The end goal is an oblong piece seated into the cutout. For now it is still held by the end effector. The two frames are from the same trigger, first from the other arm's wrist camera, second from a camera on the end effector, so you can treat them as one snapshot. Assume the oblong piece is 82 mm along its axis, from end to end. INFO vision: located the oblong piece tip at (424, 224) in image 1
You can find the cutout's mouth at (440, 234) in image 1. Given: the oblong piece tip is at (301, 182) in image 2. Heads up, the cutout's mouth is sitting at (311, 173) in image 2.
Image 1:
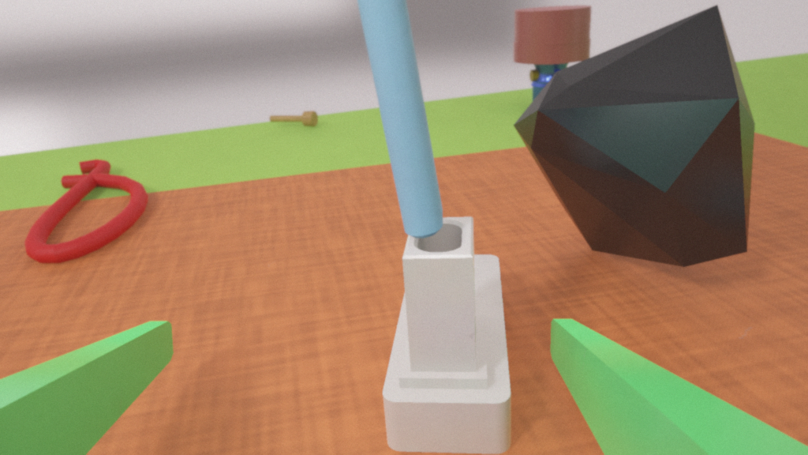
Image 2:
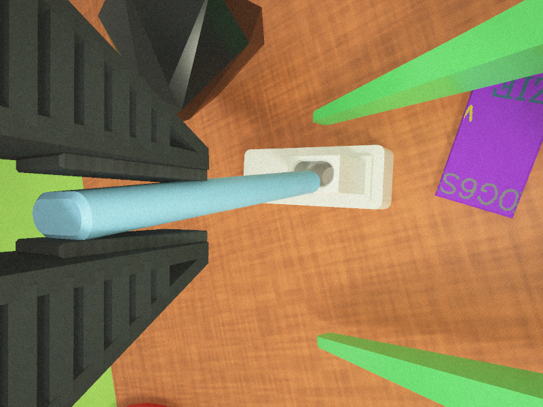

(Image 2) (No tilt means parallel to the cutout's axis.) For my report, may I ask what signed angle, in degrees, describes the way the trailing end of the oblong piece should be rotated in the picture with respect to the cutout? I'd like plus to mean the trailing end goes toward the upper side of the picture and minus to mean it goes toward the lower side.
+6°

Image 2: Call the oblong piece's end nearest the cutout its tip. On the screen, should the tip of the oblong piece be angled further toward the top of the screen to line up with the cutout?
No

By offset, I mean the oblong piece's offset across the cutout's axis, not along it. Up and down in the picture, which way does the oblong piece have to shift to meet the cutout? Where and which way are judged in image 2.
Up

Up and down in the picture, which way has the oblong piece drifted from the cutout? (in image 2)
Down

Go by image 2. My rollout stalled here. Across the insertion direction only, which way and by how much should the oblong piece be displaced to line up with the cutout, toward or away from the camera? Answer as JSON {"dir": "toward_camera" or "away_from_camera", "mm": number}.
{"dir": "toward_camera", "mm": 2.7}

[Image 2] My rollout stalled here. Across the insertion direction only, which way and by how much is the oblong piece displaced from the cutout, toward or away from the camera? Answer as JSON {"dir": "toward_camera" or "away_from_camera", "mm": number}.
{"dir": "away_from_camera", "mm": 2.7}

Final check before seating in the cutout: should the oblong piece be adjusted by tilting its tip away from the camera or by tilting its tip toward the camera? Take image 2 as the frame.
It should be adjusted by tilting its tip 4° toward the camera.

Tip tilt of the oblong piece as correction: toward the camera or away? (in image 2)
As correction, the tip should be tilted 4° toward the camera.

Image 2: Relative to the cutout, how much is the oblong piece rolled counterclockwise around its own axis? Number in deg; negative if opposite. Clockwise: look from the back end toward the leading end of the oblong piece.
3

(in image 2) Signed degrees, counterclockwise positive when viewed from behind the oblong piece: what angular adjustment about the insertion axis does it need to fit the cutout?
-3

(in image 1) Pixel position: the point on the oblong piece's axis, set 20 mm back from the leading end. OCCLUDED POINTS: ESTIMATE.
(405, 121)

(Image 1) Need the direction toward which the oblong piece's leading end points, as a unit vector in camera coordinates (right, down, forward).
[0.19, 0.89, 0.42]

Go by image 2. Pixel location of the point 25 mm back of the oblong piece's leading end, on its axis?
(262, 187)

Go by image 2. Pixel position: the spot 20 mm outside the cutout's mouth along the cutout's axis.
(278, 167)

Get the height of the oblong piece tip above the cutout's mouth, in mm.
1.0

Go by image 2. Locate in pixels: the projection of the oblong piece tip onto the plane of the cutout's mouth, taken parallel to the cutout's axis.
(303, 182)

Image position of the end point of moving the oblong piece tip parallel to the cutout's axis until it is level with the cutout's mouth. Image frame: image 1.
(425, 229)

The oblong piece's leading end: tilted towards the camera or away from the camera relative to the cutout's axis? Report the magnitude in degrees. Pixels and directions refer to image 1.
3° away

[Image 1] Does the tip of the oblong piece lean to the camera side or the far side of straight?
It leans to the far side, by 3°.
